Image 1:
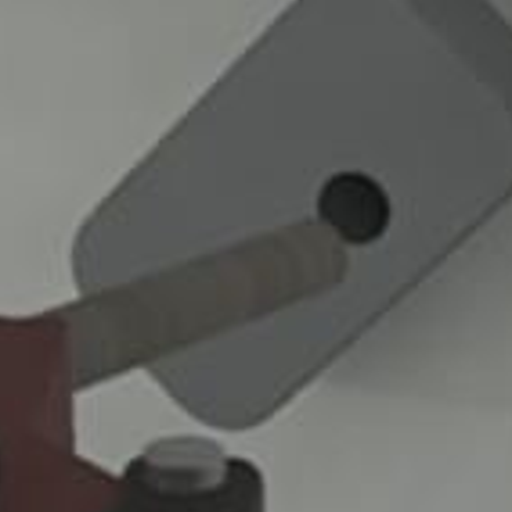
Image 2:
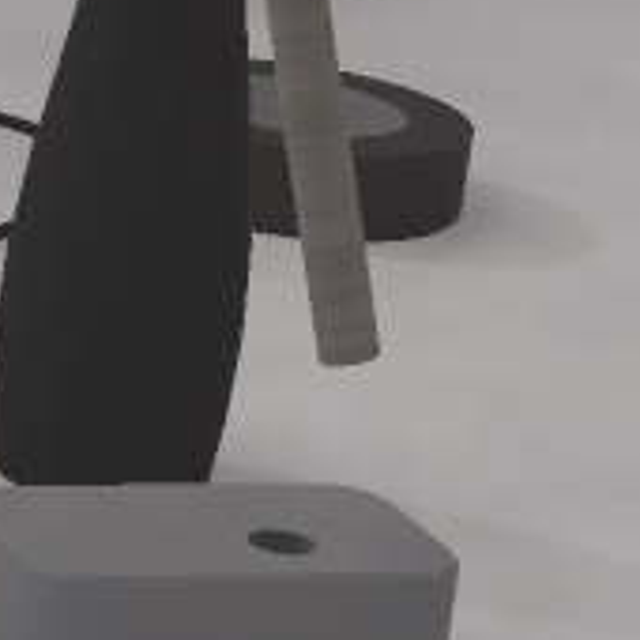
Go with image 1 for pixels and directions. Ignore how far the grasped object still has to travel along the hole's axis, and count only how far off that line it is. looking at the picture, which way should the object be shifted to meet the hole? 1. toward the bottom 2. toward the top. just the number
1

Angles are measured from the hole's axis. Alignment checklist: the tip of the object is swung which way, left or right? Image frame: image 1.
right

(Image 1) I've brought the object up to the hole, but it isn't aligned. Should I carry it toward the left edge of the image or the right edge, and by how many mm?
The left edge, 4.1 mm
